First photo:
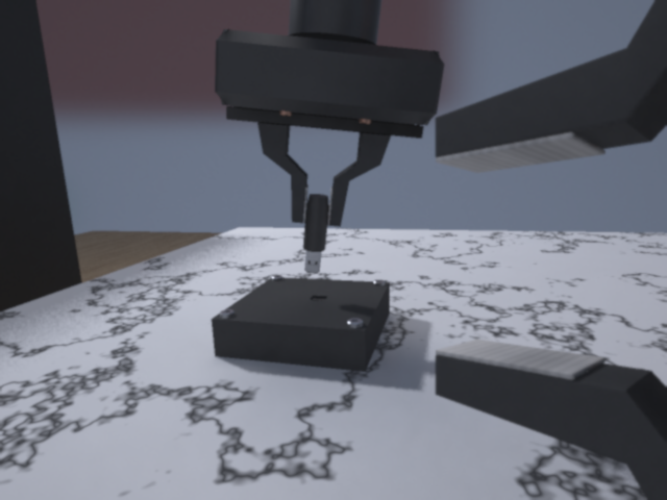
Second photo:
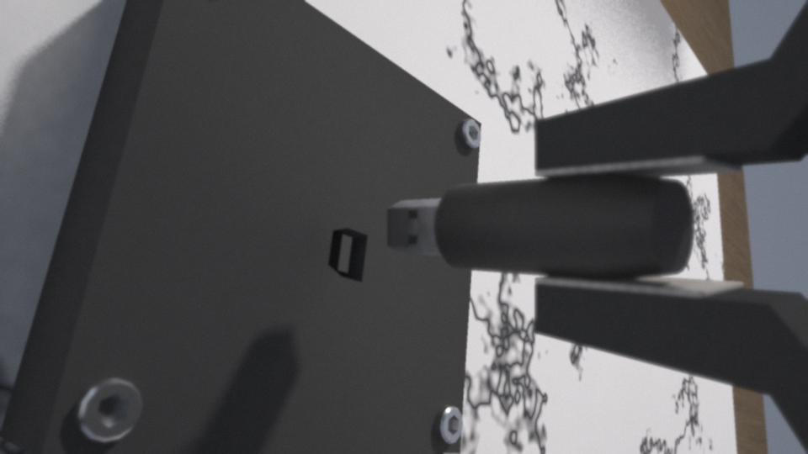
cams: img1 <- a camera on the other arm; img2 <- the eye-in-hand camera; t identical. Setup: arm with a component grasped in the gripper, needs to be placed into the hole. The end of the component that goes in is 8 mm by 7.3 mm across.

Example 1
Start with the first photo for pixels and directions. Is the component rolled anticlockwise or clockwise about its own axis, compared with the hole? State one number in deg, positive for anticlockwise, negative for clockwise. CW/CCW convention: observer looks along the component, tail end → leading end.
+16
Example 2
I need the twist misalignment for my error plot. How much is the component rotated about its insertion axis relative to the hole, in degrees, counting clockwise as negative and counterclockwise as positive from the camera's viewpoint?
16°
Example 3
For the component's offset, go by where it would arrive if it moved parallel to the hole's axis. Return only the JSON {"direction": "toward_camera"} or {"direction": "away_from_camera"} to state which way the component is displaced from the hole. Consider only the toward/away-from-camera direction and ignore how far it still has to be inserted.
{"direction": "toward_camera"}
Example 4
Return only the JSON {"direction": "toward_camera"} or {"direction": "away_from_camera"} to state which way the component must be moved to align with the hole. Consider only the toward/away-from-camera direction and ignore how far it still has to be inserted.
{"direction": "away_from_camera"}
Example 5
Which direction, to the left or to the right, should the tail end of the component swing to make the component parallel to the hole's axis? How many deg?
Left, 7°
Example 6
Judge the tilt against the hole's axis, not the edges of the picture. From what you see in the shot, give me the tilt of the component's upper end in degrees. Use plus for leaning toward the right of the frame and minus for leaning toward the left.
7°
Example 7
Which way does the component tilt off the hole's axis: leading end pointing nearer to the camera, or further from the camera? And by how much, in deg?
Further, 4°
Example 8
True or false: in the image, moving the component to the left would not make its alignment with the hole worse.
False
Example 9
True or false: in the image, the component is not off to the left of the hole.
False
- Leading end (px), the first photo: [312, 270]
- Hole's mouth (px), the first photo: [318, 298]
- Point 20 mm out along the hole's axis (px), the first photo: [316, 261]
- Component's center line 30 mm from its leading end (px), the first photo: [317, 214]
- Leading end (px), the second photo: [404, 227]
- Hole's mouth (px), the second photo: [348, 253]
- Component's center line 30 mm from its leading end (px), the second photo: [587, 227]
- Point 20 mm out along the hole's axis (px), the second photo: [436, 240]
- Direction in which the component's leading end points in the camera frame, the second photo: [-0.69, 0.00, 0.73]
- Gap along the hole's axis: 15.5 mm
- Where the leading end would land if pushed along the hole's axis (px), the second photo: [338, 238]
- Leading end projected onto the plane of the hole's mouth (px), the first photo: [313, 299]
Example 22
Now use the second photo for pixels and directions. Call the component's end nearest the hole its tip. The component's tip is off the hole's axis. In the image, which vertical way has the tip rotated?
Up
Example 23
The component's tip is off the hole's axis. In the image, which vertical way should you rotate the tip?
Down
